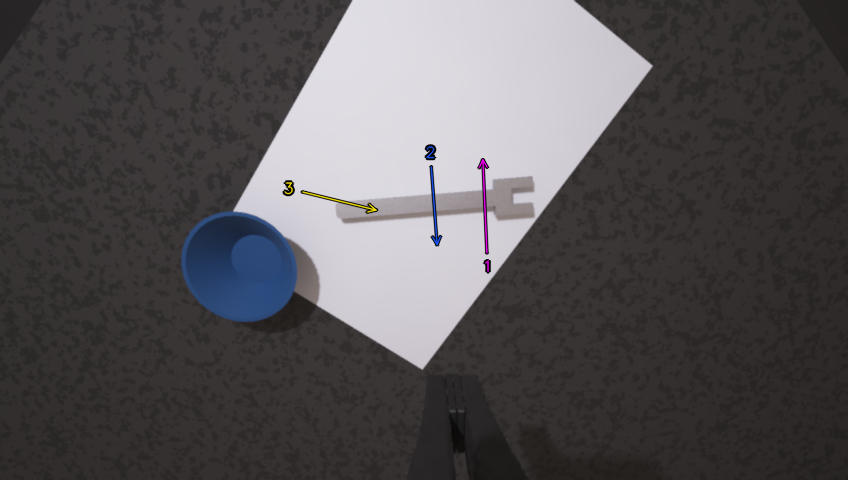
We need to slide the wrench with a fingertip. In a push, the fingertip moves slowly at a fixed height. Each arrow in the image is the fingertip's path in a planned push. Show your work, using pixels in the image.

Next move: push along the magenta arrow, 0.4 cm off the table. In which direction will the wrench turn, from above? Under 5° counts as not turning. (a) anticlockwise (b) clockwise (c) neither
Center of mass: (442, 201)
Path: (486, 252) to (482, 159)
Looking along the push, its line passes 3.8 cm right of the center of mass.
Pushing on the right turns it counterclockwise.
Answer: a
